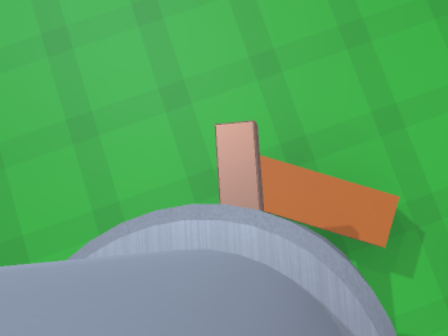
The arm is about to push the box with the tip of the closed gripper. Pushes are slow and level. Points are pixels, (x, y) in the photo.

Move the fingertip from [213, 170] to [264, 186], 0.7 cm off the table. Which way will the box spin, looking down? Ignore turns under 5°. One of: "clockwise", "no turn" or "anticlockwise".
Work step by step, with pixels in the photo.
In the photo, it goes mostly right.
The center of mass is at [320, 202].
The push's line passes through the center of mass.
Pushing right, through the center of mass, slides it with almost no turn.
Answer: no turn
